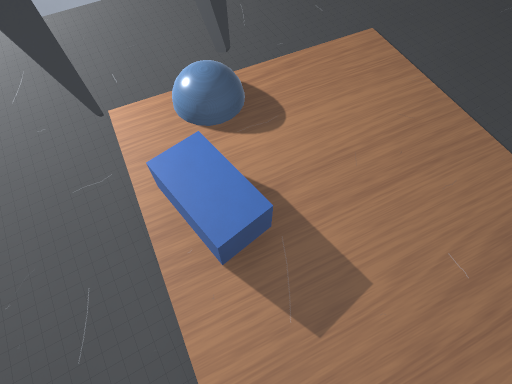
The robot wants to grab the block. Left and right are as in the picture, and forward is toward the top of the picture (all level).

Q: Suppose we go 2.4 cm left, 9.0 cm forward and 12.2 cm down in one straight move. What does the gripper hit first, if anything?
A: The dome
